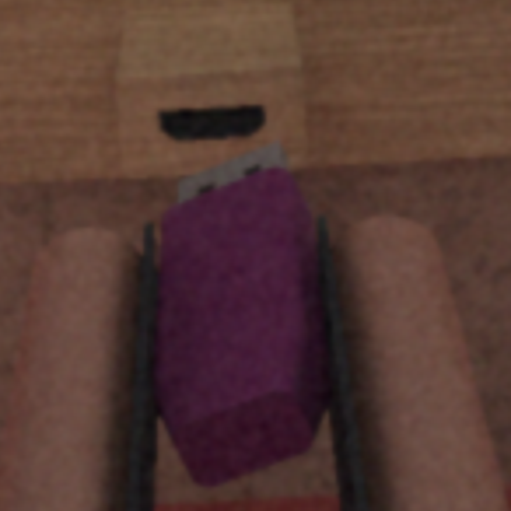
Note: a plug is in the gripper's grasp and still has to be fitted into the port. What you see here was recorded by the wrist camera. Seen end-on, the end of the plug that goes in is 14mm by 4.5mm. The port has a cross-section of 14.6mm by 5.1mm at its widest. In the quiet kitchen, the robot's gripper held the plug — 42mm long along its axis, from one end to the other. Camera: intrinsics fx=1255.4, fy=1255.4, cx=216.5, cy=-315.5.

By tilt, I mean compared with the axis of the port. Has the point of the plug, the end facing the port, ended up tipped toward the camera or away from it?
Away from it
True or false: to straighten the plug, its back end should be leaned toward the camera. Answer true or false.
false
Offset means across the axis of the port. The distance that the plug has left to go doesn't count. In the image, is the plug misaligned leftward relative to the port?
No
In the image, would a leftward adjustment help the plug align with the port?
Yes
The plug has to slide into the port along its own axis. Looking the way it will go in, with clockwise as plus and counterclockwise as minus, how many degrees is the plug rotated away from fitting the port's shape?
-21°
